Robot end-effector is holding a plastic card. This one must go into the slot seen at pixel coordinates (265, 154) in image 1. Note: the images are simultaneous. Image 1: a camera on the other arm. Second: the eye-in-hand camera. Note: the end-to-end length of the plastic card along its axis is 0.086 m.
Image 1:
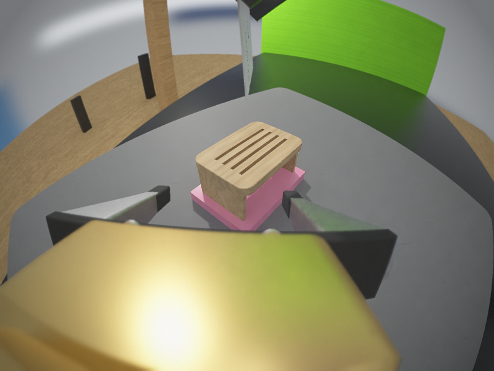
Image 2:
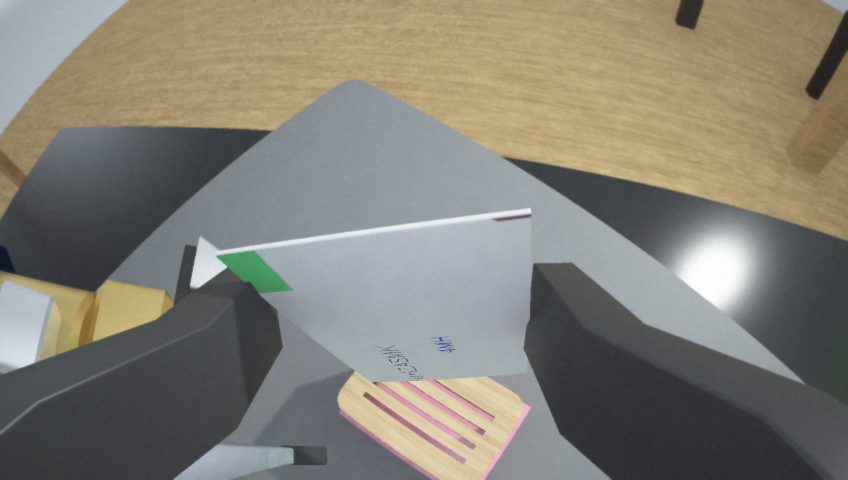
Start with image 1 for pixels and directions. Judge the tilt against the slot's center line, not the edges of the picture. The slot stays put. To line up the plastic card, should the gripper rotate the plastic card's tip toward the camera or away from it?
Rotate the tip 7.5° toward the camera.
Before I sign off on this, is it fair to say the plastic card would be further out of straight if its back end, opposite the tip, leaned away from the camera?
No
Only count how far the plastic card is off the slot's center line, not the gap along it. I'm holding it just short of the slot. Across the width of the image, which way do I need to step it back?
To the right.
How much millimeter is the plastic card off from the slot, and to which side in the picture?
13.3 mm to the left
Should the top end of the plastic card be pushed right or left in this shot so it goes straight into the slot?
Right.
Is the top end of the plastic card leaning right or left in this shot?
Left.
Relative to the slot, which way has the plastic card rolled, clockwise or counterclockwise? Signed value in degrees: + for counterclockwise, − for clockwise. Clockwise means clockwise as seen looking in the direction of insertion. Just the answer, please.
34.9
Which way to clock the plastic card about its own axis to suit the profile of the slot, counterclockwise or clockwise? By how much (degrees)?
clockwise, 34.9°
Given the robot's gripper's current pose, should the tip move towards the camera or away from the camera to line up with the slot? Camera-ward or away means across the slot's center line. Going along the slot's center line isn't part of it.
towards
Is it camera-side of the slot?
No.
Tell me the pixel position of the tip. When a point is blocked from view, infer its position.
x=249, y=82
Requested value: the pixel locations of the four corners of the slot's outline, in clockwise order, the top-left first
x=238, y=173, x=284, y=138, x=287, y=139, x=241, y=175
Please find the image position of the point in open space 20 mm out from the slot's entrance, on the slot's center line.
x=267, y=130
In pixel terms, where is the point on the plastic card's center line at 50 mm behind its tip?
x=244, y=8
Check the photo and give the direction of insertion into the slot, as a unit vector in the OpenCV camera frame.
[-0.01, 0.69, 0.72]
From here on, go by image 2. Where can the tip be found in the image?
x=446, y=378
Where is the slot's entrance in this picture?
x=412, y=427
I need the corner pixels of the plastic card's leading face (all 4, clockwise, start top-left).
x=375, y=379, x=522, y=370, x=522, y=373, x=374, y=382
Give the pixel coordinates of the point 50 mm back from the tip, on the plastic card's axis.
x=409, y=323
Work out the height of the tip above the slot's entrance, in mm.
47.2 mm
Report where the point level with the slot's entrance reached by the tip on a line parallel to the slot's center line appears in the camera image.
x=450, y=397
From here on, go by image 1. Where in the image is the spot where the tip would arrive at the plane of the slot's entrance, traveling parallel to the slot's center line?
x=248, y=140
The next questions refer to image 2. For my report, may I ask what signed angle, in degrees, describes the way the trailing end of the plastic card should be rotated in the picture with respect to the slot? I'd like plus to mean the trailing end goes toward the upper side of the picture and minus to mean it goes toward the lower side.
-3.6°
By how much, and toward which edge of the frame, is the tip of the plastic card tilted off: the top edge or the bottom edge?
3.6° toward the bottom edge
